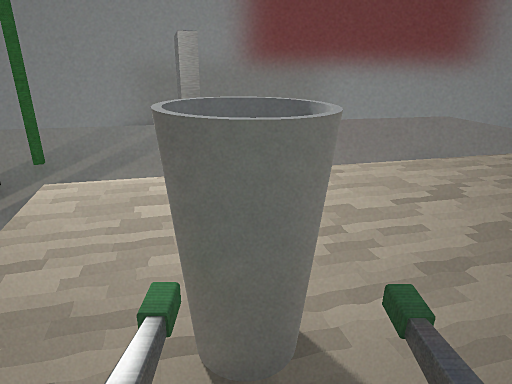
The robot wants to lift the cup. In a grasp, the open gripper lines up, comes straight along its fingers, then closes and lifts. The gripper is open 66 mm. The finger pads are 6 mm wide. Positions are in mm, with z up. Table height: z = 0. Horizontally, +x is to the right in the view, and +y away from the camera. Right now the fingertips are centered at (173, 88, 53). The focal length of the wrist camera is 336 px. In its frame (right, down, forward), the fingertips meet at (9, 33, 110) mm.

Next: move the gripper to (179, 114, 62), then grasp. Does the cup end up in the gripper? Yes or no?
No

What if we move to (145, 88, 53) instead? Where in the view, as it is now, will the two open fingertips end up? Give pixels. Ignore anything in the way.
(96, 291) and (299, 293)

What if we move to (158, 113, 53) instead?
(154, 252) and (322, 254)

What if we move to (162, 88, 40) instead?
(150, 325) and (344, 326)
